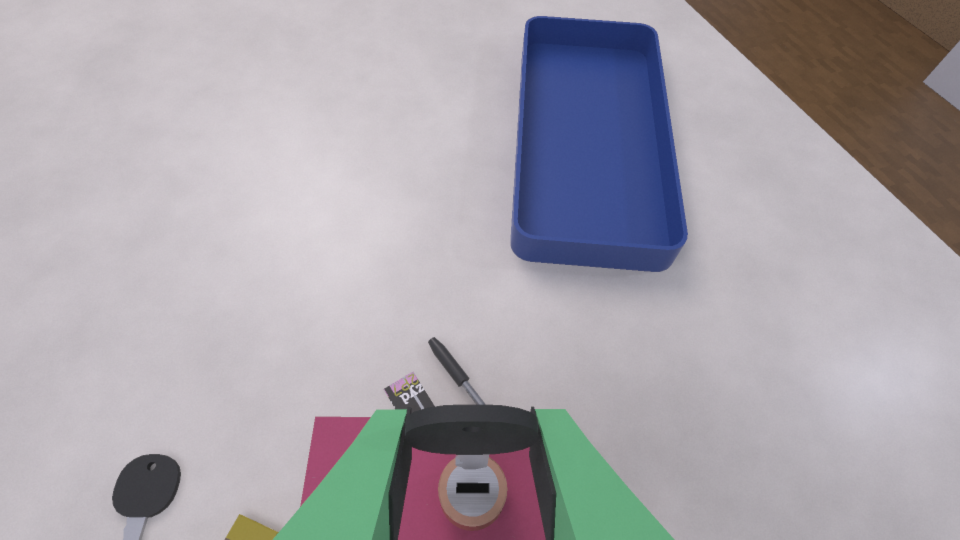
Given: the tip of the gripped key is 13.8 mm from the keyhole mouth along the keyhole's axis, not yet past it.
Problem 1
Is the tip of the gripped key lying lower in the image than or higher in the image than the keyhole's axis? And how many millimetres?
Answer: 3.5 mm higher

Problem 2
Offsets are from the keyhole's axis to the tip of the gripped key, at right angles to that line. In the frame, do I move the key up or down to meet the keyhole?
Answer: down

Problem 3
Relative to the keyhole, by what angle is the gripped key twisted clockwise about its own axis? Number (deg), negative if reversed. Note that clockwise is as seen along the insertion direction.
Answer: -1

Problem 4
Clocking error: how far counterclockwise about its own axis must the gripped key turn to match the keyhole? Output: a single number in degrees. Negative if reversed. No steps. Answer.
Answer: -1
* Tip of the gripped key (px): (469, 464)
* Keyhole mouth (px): (472, 488)
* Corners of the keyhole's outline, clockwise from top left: (456, 482), (489, 482), (489, 493), (456, 493)
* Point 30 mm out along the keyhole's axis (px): (474, 465)
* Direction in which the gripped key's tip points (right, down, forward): [-0.03, 0.52, 0.85]
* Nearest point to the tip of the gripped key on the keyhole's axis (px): (473, 478)
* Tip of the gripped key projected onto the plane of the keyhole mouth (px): (469, 475)
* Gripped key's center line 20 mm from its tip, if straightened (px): (470, 446)
